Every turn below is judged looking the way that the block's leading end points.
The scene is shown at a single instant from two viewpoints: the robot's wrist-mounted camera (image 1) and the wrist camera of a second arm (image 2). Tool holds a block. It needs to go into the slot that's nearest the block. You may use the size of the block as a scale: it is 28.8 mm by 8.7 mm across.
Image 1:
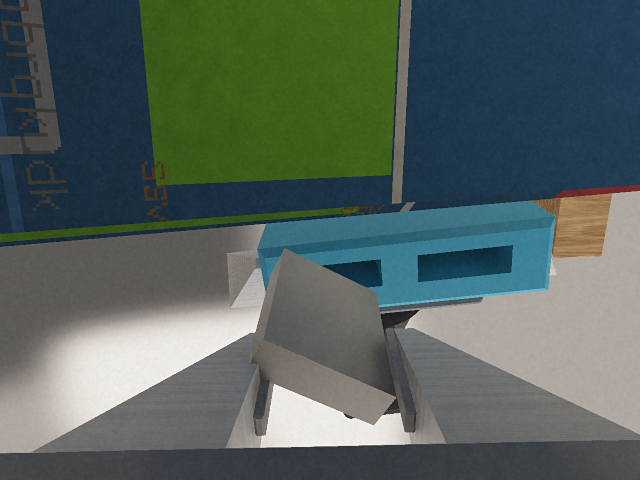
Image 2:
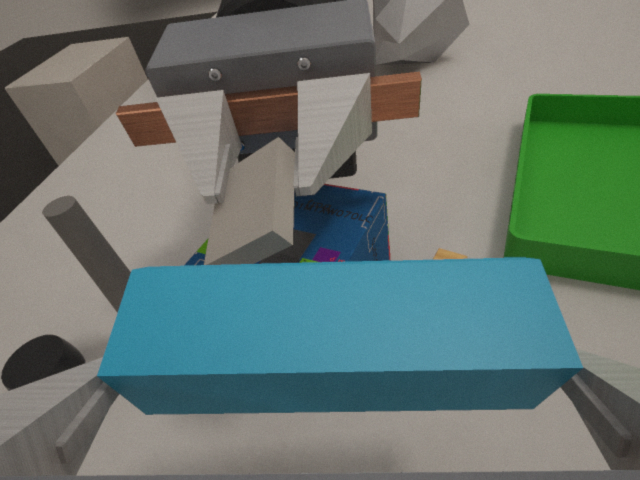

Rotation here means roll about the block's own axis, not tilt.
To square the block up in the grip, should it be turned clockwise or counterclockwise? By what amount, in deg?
counterclockwise, 30.0°
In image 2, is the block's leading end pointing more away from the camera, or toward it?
toward
